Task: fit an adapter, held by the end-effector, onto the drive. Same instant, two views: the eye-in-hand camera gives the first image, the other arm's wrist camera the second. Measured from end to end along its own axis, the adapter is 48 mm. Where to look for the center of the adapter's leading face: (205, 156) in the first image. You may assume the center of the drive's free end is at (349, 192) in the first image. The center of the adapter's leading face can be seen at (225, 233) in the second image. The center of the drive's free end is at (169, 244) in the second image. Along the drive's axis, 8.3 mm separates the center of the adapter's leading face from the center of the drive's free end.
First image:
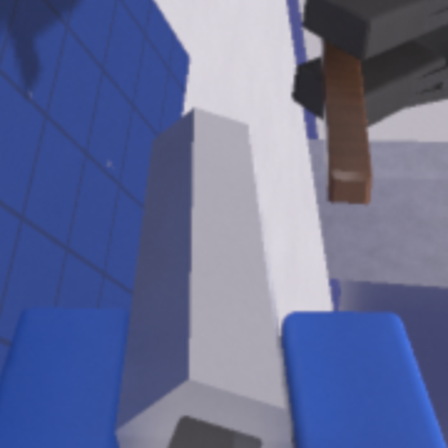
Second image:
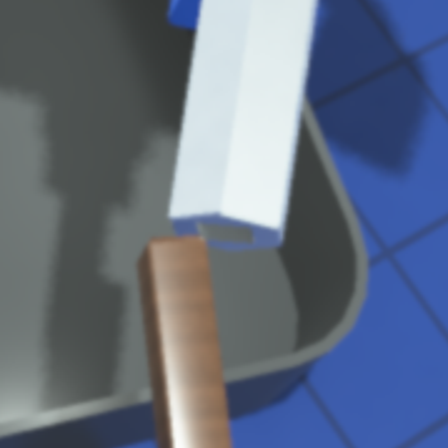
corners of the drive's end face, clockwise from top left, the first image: (332, 177), (369, 180), (366, 206), (330, 203)
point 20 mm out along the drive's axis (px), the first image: (358, 307)
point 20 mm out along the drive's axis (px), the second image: (148, 68)
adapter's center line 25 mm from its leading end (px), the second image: (254, 37)
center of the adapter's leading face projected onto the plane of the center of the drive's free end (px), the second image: (233, 298)
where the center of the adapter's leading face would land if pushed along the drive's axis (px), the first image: (211, 117)

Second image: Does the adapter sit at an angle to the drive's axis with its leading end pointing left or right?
left

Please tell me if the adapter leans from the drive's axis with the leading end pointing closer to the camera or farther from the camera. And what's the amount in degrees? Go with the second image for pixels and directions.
farther, 2.2°

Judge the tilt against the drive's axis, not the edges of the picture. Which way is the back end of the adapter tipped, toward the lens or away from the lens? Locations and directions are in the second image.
Toward the lens

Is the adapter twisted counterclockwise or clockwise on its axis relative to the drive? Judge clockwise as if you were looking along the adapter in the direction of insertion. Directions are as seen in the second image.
clockwise

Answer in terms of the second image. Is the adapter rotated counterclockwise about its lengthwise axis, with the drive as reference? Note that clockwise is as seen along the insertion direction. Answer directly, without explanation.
no

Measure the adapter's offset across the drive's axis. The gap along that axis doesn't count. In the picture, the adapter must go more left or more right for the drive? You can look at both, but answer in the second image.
More left

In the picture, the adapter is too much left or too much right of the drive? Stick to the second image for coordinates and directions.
Too much right

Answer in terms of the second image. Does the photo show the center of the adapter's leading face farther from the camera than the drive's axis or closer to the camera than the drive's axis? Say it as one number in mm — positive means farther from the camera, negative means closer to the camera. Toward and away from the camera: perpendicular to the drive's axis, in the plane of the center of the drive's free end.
23

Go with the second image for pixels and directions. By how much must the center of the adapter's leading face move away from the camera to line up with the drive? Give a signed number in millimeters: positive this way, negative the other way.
-23

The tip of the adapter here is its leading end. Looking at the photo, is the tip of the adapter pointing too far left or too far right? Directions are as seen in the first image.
It's pointing too far left.

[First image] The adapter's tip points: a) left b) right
a
